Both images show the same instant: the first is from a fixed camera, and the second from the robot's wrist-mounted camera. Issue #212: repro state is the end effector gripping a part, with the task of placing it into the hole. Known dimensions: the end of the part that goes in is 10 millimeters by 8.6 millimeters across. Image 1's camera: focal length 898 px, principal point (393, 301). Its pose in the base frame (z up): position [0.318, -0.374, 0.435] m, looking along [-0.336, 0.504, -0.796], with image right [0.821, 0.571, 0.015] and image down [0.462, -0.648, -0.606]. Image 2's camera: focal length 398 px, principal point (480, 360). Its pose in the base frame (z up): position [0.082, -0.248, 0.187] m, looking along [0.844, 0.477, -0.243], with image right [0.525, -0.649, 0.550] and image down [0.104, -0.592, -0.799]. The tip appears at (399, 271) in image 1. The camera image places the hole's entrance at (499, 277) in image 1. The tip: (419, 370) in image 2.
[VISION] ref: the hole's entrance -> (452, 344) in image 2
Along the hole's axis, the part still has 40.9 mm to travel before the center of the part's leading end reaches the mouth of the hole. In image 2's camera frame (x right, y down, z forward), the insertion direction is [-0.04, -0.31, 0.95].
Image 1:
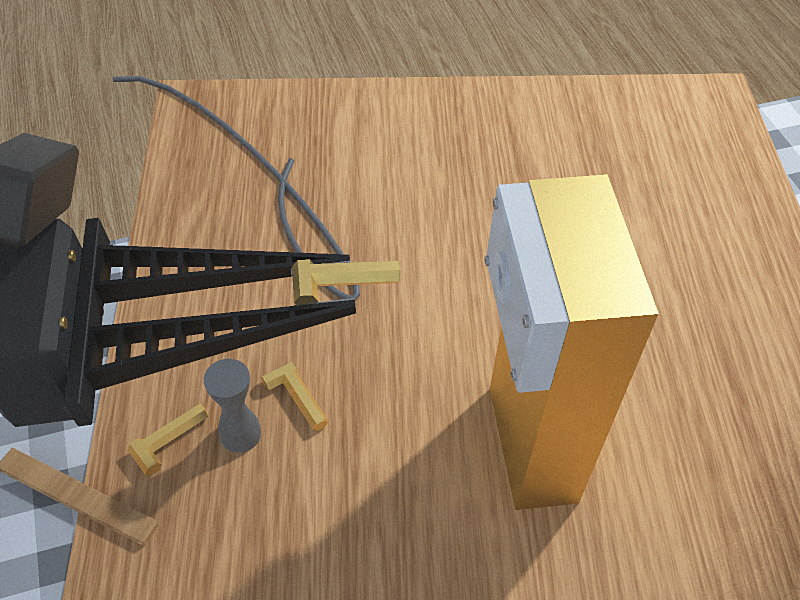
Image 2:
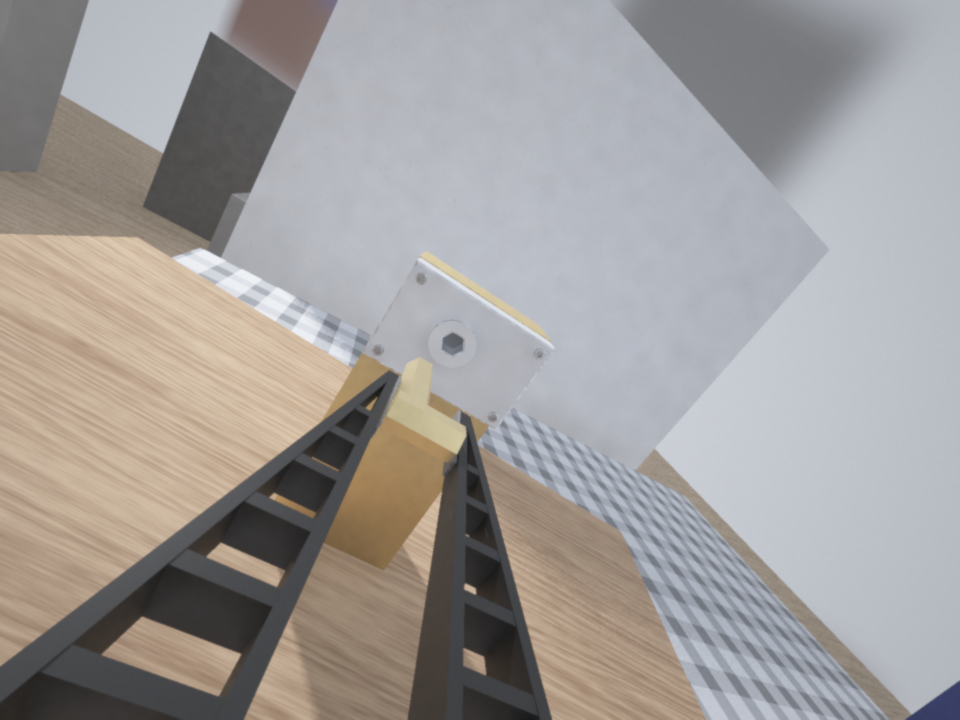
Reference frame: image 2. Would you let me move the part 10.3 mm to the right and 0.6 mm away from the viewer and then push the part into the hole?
Not yet. Swing the part's rear end 3.6° away from the viewer, pivoting on its tip. Then make that move, and slide it straight in.
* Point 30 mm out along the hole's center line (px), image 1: (428, 283)
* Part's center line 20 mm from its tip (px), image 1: (351, 273)
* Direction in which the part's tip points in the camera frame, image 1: [0.99, -0.04, 0.14]
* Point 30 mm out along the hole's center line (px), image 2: (450, 367)
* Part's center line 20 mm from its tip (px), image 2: (414, 390)
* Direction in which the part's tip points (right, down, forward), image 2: [-0.07, -0.26, 0.96]
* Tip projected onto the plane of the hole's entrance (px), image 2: (429, 338)
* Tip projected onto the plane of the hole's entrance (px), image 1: (494, 264)
